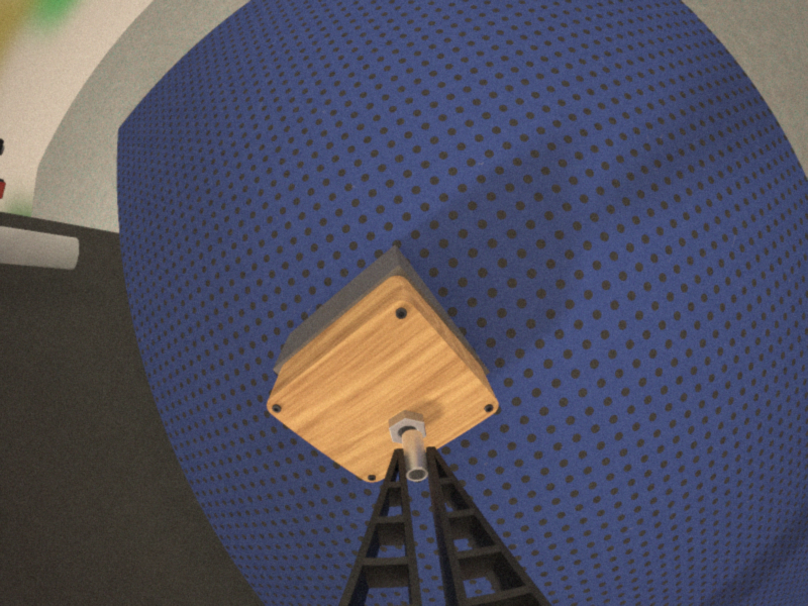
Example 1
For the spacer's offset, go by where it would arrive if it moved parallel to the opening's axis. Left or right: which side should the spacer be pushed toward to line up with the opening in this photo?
left
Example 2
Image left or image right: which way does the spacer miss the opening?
Image right
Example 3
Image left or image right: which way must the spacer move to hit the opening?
Image left
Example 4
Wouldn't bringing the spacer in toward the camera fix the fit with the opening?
No
